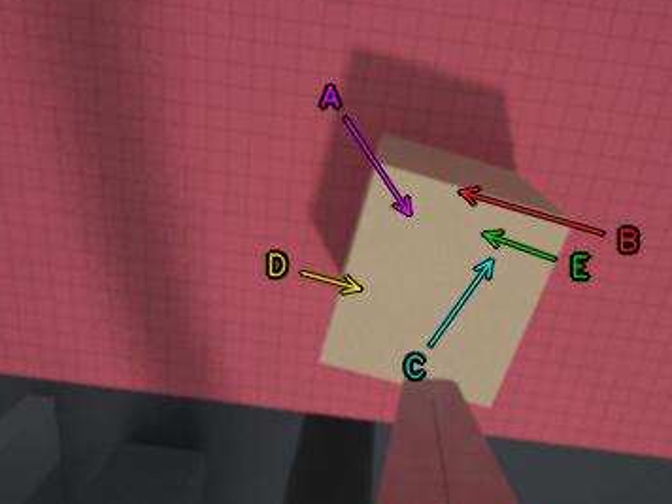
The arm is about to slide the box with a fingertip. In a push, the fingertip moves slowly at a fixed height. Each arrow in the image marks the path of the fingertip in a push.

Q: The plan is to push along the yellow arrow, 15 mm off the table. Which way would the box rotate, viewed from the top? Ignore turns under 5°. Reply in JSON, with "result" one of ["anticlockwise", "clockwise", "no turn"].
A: {"result": "anticlockwise"}
